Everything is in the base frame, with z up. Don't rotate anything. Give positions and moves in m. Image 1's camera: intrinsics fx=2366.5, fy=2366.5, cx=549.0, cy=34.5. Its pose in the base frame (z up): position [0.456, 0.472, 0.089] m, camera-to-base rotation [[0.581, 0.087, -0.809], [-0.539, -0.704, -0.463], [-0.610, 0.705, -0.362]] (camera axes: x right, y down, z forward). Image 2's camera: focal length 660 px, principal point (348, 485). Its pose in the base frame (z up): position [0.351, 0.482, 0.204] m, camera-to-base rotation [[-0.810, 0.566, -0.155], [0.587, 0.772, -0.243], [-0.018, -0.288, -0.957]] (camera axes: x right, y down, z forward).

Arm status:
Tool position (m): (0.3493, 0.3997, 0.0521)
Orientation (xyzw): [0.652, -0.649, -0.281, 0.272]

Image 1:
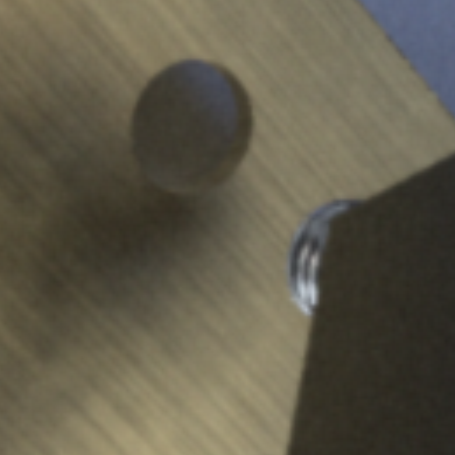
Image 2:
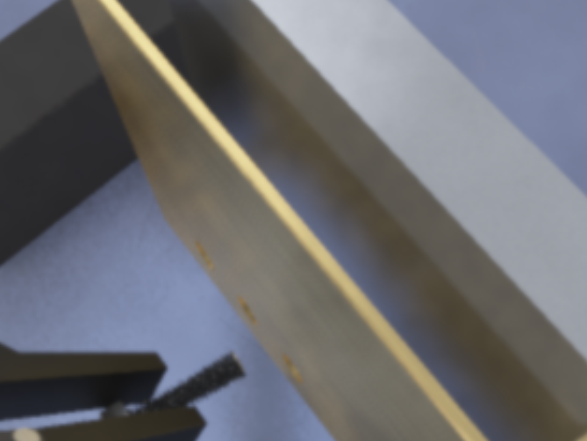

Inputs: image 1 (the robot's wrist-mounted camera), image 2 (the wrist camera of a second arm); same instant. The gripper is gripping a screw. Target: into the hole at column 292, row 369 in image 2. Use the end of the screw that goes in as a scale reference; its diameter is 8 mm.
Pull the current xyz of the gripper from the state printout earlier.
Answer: (0.3493, 0.3997, 0.0521)
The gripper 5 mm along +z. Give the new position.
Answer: (0.3493, 0.3997, 0.0571)
